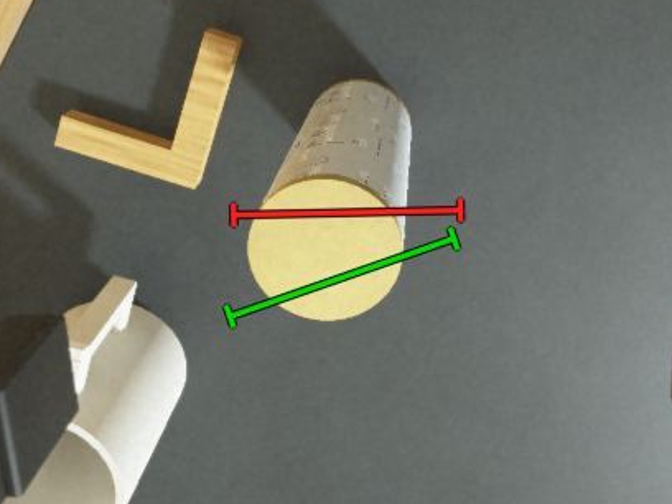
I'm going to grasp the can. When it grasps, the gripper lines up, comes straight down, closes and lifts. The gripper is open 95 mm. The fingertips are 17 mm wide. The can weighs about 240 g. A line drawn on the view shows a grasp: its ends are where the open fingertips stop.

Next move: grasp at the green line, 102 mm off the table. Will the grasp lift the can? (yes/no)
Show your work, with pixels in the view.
Open fingertips: [229, 316] and [453, 238]
Way in: clear.
The fingers overlap it by 32 mm from their tips.
They meet a corner or a slope.
That's too steep for friction to hold.
Answer: no
